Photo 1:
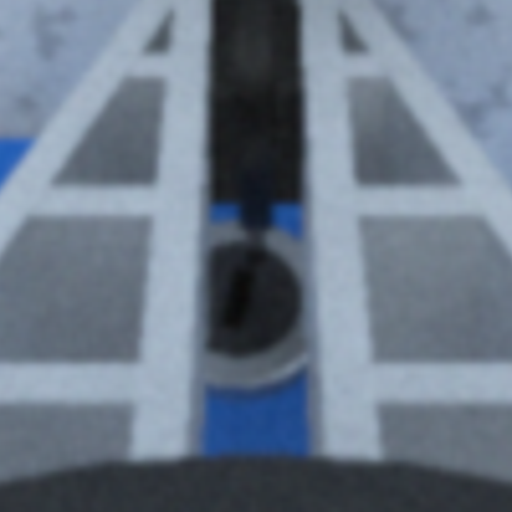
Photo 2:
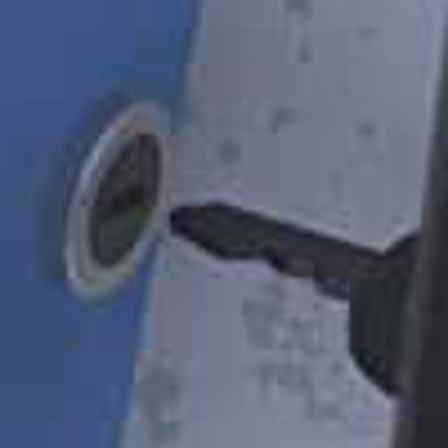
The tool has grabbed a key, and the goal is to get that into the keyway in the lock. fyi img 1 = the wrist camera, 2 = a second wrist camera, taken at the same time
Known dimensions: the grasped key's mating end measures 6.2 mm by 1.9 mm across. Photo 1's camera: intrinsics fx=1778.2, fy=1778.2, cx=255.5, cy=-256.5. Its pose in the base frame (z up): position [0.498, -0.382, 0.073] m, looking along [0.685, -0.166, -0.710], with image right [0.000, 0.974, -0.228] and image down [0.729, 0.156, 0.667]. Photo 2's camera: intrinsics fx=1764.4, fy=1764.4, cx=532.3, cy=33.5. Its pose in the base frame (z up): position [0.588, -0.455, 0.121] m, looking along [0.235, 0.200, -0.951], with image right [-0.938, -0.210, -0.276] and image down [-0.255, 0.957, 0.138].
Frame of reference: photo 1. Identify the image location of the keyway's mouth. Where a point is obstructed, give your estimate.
(238, 298)
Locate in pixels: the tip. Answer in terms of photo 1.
(256, 257)
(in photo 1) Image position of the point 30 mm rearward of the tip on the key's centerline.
(256, 67)
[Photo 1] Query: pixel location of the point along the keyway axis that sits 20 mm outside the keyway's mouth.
(237, 180)
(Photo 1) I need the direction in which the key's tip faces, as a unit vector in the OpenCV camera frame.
[0.00, 0.73, 0.69]
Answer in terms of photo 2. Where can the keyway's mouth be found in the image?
(126, 200)
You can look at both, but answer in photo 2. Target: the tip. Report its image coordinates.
(173, 217)
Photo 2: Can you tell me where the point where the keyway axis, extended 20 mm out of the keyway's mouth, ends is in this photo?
(337, 267)
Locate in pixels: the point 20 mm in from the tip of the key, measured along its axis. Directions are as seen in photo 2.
(383, 283)
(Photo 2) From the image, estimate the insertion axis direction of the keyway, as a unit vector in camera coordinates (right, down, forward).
[-0.94, -0.25, 0.24]
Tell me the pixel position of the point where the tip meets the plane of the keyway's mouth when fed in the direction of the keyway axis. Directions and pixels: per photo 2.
(138, 206)
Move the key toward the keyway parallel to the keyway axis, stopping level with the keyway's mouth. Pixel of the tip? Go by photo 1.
(256, 276)
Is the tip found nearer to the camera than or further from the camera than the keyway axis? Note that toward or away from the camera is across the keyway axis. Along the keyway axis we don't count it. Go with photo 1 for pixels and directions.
Further
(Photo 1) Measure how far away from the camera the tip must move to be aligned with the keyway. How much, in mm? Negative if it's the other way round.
-2.2
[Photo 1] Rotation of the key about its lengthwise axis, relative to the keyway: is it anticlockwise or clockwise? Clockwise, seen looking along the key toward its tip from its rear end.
Anticlockwise
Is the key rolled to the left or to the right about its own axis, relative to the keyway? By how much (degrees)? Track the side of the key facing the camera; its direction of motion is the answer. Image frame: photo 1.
Right, 13°
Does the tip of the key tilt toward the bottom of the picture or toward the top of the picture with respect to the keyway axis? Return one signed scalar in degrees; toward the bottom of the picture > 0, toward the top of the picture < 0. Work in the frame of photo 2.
0
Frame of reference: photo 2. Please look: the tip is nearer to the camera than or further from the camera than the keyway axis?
Further
